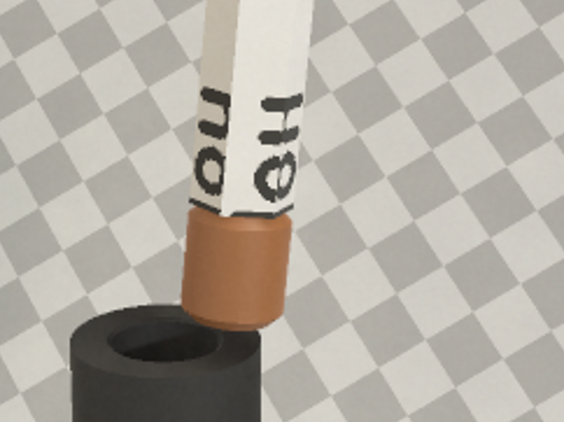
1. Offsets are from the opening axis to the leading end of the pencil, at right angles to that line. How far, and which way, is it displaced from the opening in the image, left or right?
6 mm right
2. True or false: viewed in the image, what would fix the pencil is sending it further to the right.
False
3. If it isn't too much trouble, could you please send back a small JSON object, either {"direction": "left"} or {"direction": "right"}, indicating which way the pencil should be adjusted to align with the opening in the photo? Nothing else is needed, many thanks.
{"direction": "left"}
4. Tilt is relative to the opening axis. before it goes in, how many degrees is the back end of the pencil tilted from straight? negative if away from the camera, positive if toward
-4°
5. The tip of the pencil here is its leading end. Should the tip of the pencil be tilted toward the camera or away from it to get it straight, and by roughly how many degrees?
Away from the camera, 4°
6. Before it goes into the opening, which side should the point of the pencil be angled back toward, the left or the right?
It should be angled back toward the right.
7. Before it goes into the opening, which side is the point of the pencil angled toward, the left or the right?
It's angled toward the left.
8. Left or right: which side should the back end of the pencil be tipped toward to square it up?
Left
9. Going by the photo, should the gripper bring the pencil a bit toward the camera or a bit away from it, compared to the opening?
A bit away from the camera, 3 mm.
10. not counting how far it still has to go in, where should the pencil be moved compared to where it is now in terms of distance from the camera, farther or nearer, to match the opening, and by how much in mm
farther, 3 mm
